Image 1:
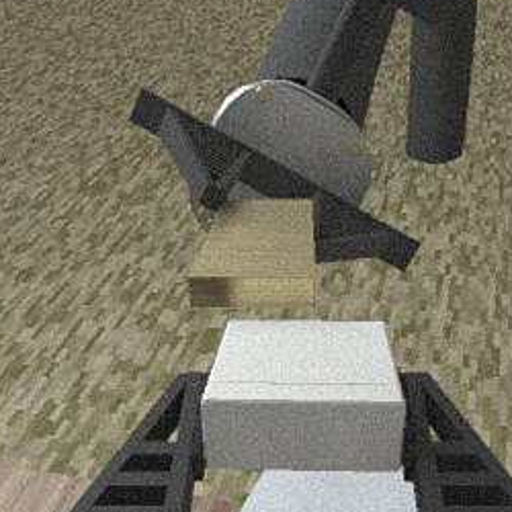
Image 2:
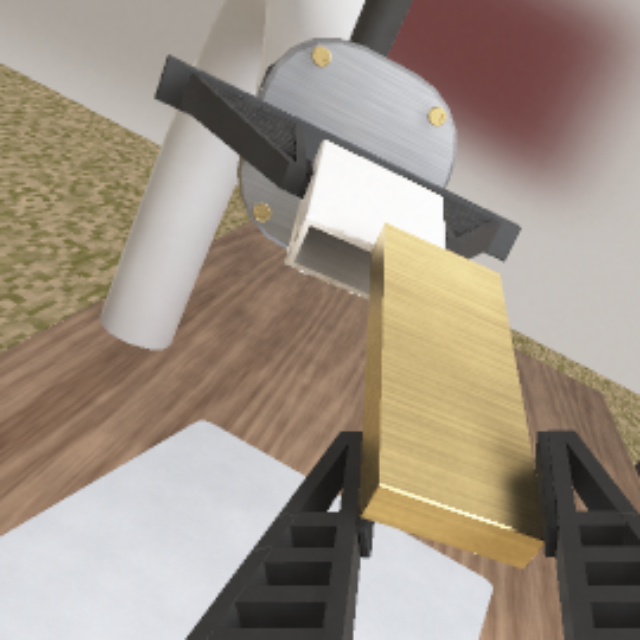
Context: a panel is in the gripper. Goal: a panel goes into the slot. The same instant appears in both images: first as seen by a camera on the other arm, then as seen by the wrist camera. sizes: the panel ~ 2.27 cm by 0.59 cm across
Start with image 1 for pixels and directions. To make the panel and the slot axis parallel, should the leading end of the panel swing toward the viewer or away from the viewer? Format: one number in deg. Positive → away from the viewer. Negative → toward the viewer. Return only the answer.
-2
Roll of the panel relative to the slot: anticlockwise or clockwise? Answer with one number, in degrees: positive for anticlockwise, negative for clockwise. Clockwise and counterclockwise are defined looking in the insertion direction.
0
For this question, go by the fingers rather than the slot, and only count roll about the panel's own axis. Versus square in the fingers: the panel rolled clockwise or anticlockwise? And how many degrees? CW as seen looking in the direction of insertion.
Clockwise, 28°
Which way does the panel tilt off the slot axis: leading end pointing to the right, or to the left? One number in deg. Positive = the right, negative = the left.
1
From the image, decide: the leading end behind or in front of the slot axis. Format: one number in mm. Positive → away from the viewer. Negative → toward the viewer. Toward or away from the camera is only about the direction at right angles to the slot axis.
-7.9
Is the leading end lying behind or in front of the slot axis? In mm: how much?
In front, 7.9 mm
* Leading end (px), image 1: (252, 292)
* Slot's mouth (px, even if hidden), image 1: (306, 349)
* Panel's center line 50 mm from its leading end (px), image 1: (265, 225)
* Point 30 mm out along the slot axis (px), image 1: (308, 299)
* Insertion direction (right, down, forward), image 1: [-0.04, 0.42, -0.91]
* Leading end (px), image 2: (436, 261)
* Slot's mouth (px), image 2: (365, 271)
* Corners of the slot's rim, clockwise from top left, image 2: (309, 225), (435, 281), (416, 314), (293, 262)
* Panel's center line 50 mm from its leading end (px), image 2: (449, 443)
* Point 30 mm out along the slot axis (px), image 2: (354, 369)
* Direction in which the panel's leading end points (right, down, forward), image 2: [-0.03, -0.68, 0.74]
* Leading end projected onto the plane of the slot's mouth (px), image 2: (436, 252)
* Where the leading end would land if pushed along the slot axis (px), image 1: (250, 298)
